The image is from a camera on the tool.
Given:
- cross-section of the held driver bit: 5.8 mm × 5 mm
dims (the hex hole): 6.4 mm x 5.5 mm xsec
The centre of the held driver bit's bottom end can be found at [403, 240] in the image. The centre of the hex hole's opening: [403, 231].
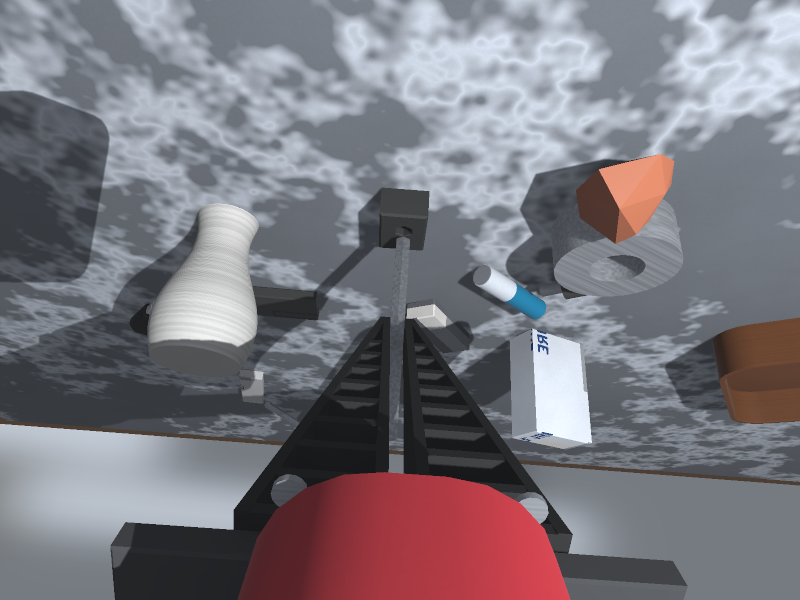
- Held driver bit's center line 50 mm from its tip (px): [394, 365]
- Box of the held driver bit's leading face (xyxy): [396, 236, 410, 244]
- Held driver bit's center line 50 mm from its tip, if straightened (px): [394, 365]
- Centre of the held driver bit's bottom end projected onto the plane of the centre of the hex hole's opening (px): [403, 235]
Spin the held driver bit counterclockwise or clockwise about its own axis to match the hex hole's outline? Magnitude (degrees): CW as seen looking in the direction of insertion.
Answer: Hard to tell from this view: probably between 16 degrees clockwise and 12 degrees counterclockwise. A closer look or another angle would help.
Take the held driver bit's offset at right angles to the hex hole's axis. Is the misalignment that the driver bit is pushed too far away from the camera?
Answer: Yes
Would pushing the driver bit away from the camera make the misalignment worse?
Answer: Yes
